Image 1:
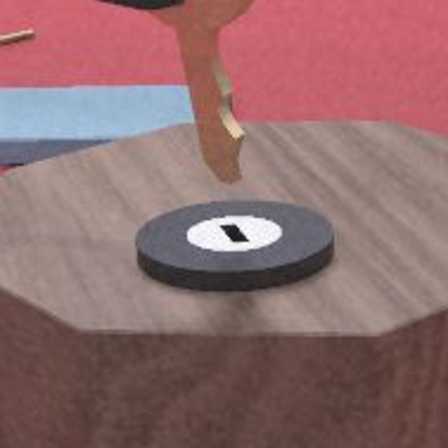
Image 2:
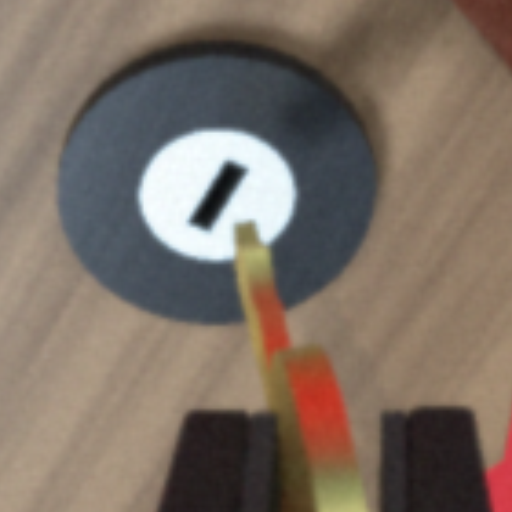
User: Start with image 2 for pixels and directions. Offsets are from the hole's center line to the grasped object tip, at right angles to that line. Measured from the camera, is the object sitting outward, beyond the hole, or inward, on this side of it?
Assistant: Inward

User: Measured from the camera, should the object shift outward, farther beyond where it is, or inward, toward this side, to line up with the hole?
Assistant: Outward

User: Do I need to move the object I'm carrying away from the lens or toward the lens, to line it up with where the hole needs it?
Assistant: I need to move it away from the lens.

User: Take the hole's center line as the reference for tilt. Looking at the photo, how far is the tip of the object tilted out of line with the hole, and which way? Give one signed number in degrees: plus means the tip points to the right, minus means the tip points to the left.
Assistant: -8°

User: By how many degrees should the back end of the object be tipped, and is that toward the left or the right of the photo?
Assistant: 8°, toward the left.

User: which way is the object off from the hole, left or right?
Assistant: right

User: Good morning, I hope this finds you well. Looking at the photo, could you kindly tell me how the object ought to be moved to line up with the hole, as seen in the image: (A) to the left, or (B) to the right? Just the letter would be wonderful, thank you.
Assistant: A

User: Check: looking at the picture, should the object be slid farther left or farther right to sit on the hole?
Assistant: Farther left

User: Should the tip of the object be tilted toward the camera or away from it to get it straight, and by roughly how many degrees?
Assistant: Away from the camera, 3°

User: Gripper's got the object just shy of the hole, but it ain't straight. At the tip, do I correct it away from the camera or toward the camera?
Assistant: Away

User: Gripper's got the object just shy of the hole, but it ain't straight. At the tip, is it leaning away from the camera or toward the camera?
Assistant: Toward

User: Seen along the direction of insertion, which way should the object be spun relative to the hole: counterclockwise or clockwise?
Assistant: It should be spun clockwise.

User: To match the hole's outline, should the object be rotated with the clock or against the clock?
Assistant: with

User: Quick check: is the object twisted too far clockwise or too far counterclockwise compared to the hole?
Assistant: counterclockwise
